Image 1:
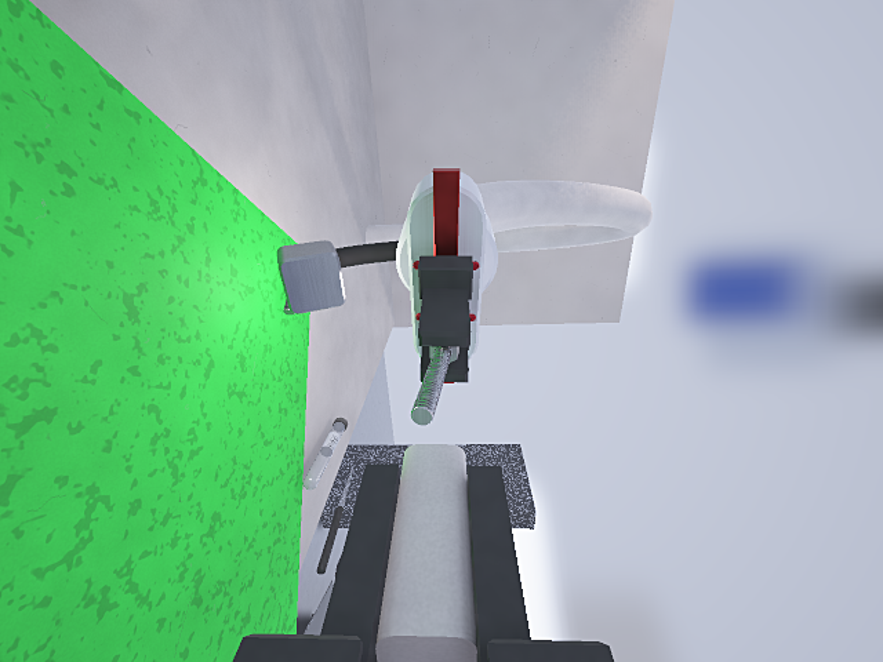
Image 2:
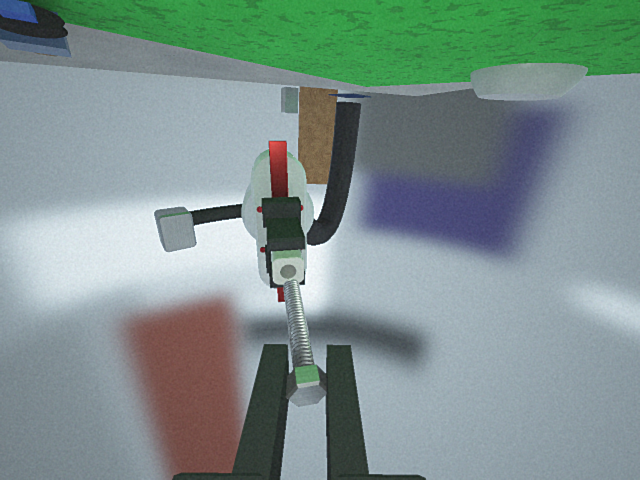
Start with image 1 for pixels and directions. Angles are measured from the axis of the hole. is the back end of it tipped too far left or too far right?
right

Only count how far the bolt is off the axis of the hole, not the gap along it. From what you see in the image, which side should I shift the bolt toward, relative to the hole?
The right

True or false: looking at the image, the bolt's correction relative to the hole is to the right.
True

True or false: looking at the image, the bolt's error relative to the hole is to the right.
False
